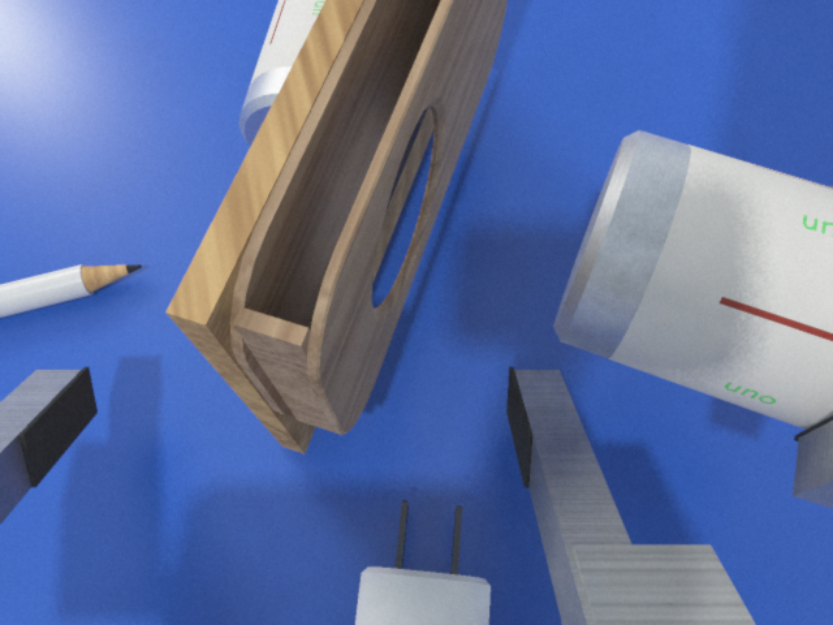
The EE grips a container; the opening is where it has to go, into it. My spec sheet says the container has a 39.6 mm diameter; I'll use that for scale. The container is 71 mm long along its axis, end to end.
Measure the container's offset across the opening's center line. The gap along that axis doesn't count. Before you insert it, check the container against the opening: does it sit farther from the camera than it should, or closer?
Closer
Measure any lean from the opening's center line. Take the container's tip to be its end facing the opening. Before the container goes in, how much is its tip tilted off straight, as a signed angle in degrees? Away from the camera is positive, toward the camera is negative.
+2°
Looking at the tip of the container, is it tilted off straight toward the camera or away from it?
Away
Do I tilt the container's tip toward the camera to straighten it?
Yes.
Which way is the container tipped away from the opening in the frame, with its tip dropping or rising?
rising
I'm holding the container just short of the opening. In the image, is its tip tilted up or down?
Up
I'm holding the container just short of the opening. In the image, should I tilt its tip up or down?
Down
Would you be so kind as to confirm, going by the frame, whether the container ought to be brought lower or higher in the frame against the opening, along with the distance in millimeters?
Lower, 4.8 mm
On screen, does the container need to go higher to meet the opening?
No
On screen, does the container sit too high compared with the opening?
Yes
